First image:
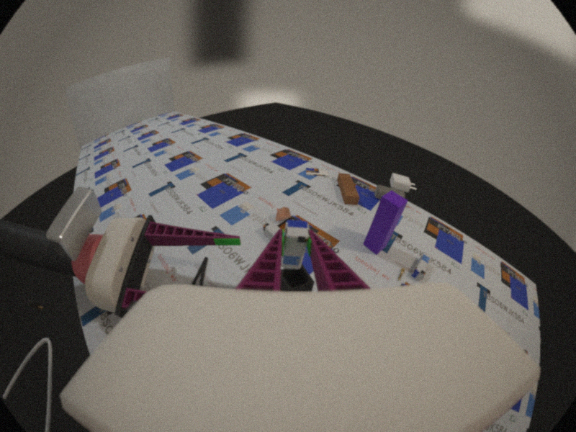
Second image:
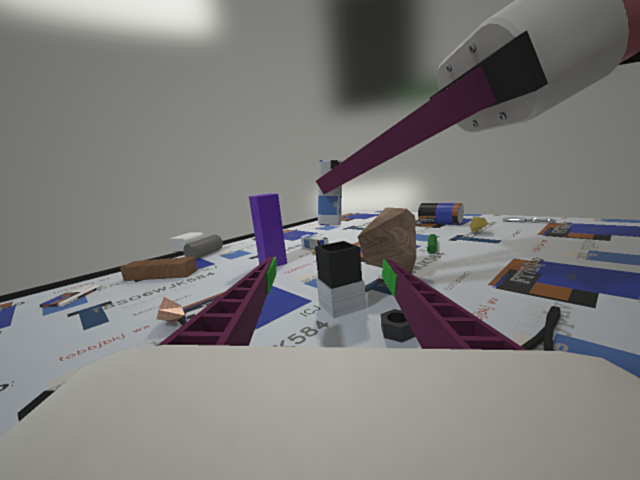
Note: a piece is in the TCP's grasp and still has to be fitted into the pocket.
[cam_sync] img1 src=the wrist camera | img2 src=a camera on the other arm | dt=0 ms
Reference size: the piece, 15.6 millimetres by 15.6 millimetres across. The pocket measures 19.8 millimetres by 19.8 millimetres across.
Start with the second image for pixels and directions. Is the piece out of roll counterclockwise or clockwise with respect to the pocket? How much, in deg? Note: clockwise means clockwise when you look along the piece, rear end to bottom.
27 degrees clockwise

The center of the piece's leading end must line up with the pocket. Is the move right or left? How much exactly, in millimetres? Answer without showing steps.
3.3 mm right

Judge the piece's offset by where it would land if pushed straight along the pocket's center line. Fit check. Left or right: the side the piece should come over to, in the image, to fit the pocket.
Right

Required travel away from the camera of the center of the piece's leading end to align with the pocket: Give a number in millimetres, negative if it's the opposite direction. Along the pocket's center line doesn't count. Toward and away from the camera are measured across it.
5.1

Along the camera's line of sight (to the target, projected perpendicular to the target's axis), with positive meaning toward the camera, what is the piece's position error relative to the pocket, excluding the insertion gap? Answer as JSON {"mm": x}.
{"mm": 5.1}

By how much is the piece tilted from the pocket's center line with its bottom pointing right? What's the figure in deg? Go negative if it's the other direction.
-6

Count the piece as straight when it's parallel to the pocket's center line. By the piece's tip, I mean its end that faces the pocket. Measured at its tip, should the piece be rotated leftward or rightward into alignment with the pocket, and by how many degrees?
Rightward, 6°
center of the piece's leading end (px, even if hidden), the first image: (291, 261)
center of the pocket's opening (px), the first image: (295, 276)
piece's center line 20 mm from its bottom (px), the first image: (293, 247)
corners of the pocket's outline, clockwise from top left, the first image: (280, 271), (300, 264), (310, 280), (290, 289)
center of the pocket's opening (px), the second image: (336, 246)
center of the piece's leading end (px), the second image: (329, 224)
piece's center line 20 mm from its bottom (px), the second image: (330, 194)
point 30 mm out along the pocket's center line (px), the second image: (333, 205)
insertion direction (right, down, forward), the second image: [0.10, 0.97, 0.23]
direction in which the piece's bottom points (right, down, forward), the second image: [-0.01, 0.98, 0.20]
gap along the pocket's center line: 17.9 mm
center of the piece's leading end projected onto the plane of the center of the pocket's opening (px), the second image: (332, 248)
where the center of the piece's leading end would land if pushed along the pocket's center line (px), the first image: (289, 273)
